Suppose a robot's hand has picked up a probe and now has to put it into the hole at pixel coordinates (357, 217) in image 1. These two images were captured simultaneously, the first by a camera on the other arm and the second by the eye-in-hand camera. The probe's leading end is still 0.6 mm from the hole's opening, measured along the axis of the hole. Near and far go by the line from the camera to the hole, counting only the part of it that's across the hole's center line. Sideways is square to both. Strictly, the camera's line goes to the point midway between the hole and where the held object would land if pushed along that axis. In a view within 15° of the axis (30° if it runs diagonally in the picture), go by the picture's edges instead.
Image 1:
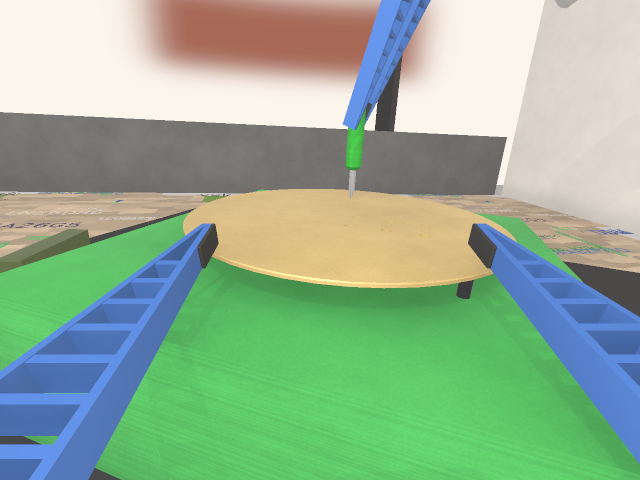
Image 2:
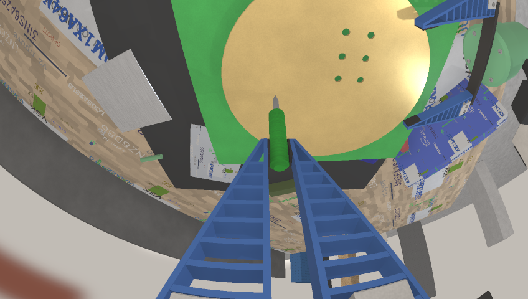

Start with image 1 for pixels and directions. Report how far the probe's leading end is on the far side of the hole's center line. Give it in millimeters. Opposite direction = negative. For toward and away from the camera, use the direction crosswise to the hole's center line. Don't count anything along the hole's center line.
+46.7
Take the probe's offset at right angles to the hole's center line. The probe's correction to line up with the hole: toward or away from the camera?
Toward
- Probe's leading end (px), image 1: (350,198)
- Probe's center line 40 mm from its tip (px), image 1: (355,135)
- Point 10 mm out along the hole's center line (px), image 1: (359,198)
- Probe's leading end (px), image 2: (275,95)
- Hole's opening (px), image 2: (338,78)
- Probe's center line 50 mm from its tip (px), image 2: (278,149)
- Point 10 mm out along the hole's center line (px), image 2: (342,86)
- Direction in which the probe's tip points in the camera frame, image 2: [0.00, -0.77, 0.64]
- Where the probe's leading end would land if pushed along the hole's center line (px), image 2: (275,95)
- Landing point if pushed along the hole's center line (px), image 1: (350,199)
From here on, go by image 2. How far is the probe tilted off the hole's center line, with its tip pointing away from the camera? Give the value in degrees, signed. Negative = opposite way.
0
